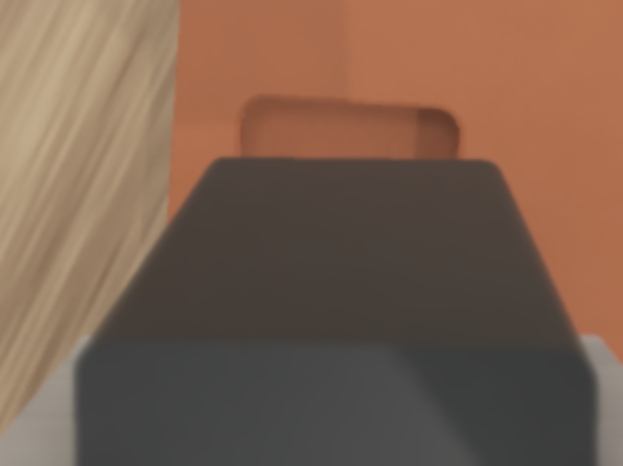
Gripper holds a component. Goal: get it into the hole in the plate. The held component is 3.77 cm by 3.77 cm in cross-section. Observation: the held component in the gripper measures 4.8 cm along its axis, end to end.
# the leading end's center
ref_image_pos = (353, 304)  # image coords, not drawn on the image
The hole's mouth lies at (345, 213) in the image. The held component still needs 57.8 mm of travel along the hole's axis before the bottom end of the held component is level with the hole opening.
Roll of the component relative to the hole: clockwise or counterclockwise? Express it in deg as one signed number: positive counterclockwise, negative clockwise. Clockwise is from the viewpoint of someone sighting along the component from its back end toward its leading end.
3
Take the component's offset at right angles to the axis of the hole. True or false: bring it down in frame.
True
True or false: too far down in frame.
False
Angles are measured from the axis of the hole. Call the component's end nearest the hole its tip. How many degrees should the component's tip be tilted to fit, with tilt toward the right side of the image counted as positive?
-3°
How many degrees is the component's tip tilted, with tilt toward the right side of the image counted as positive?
3°
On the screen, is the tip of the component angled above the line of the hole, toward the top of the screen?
Yes
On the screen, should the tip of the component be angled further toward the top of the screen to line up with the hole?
No
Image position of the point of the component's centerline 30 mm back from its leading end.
(343, 445)
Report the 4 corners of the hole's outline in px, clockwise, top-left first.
(242, 97), (462, 110), (448, 330), (228, 317)
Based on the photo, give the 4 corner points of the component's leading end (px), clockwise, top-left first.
(204, 156), (504, 159), (501, 451), (207, 444)
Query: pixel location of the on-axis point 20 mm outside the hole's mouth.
(346, 247)
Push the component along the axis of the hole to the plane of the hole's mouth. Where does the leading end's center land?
(349, 189)
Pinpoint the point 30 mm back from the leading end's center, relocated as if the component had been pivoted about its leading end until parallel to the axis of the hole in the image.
(357, 427)
